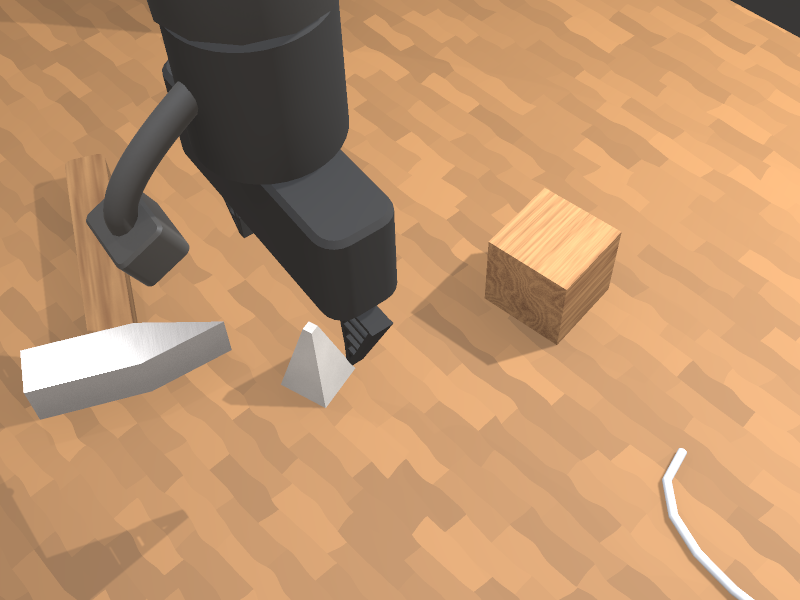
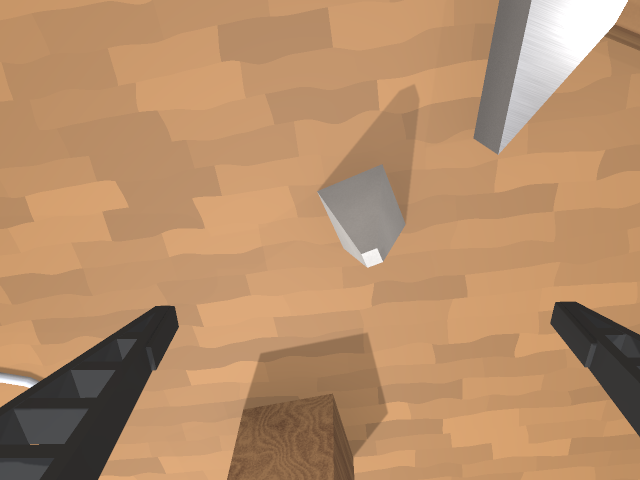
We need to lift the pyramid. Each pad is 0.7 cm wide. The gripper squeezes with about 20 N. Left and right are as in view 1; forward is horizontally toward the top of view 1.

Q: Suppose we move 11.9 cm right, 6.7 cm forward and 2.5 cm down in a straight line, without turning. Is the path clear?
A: Yes.
